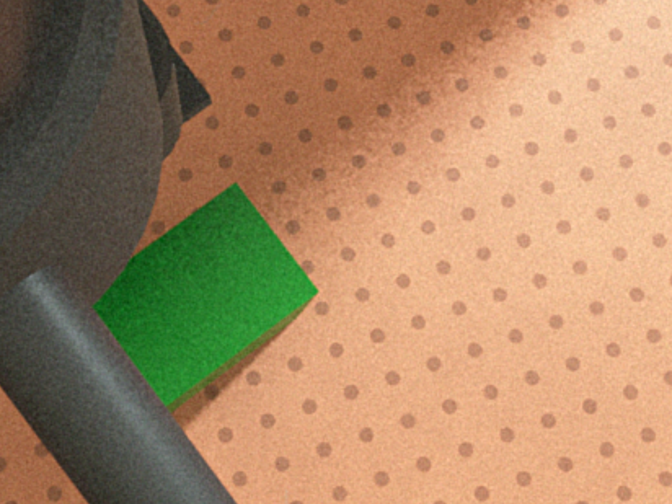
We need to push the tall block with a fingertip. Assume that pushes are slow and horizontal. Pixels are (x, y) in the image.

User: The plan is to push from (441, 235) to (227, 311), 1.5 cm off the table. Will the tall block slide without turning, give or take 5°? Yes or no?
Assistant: Yes
